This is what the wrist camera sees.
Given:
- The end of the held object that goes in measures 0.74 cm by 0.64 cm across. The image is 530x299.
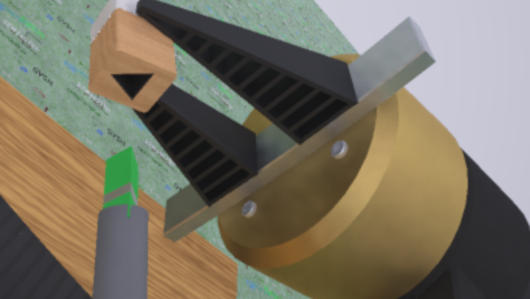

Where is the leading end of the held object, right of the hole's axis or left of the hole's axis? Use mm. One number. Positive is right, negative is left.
-2
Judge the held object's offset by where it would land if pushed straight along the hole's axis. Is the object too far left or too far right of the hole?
left
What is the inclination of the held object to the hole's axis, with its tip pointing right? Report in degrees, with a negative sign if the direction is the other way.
2
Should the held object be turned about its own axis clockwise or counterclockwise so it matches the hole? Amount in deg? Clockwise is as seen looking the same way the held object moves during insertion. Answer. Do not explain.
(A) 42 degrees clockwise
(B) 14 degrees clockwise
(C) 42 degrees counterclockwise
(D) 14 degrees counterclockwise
A
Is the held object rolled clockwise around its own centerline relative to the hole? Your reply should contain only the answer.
no
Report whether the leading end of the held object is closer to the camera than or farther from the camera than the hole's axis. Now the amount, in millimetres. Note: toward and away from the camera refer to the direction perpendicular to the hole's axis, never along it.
3 mm farther
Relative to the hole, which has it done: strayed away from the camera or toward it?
away
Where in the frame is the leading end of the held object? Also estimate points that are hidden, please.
(125, 156)
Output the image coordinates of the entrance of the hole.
(132, 82)
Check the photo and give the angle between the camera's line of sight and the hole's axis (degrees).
44
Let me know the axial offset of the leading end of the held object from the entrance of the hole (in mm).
20
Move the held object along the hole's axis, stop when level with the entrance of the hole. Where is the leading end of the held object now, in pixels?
(124, 92)
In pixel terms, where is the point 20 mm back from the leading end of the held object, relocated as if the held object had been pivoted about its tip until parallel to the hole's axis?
(126, 236)
